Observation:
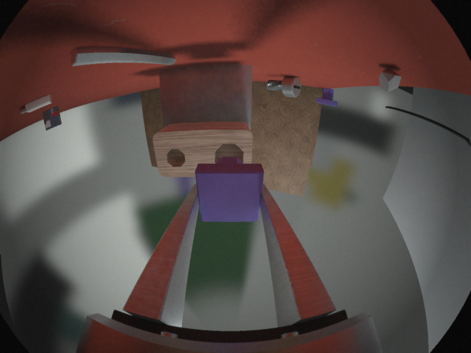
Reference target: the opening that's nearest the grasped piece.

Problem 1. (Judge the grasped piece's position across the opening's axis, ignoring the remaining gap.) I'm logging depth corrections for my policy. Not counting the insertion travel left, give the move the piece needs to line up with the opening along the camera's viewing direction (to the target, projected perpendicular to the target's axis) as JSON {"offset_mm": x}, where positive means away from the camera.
{"offset_mm": -4}
